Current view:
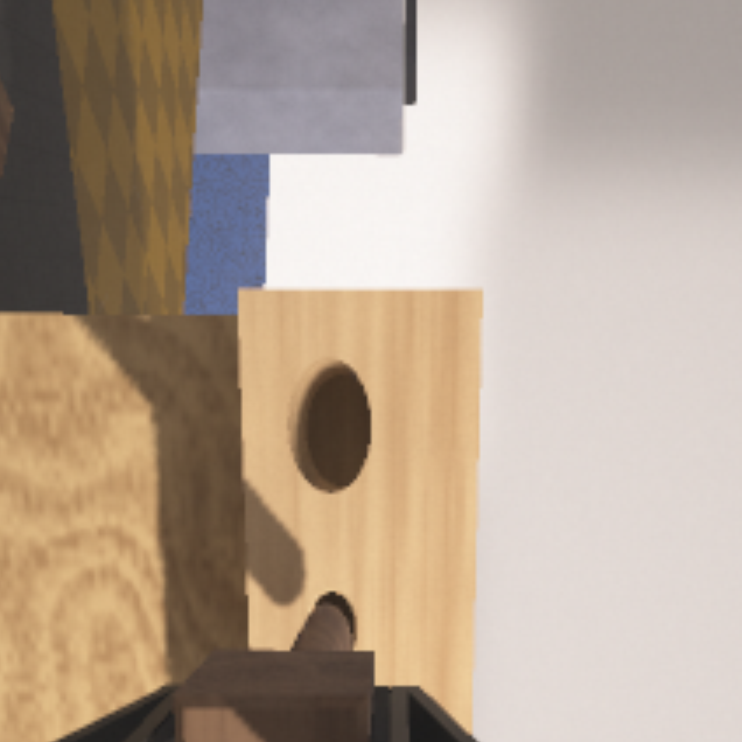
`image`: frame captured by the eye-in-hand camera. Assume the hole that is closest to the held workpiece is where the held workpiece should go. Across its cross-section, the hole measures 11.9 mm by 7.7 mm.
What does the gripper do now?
It's lined up and straight, so slide it straight in.
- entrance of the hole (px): (332, 628)
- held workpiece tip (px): (326, 642)
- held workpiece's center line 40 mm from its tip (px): (301, 711)
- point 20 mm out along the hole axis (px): (323, 652)
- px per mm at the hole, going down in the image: 6.0
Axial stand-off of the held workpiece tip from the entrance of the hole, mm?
Hard to tell from nearly end-on: probably 5 to 21 mm. A side view would help.
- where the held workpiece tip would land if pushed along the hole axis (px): (332, 627)
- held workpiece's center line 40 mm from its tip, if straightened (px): (301, 710)
